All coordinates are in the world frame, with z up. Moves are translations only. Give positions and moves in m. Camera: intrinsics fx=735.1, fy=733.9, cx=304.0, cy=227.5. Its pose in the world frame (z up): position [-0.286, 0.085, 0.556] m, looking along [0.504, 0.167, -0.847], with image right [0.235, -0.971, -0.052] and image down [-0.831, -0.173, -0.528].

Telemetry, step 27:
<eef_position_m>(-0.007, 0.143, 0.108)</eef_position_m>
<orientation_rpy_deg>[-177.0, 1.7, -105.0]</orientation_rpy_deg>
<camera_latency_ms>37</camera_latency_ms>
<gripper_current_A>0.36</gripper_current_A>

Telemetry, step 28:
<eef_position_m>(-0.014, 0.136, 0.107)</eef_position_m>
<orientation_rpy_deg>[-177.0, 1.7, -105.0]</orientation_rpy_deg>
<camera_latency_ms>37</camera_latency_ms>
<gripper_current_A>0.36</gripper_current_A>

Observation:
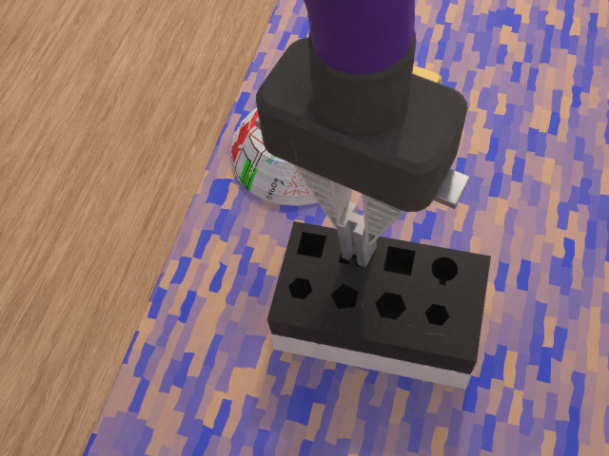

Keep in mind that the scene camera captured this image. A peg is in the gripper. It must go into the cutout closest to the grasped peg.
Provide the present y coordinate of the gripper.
0.136 m

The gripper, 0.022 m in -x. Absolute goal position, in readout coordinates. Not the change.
(-0.036, 0.136, 0.107)

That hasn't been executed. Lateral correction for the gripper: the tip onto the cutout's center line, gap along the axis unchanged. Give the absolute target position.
(-0.015, 0.139, 0.107)

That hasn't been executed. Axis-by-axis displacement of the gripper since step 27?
(-0.007, -0.007, -0.001)
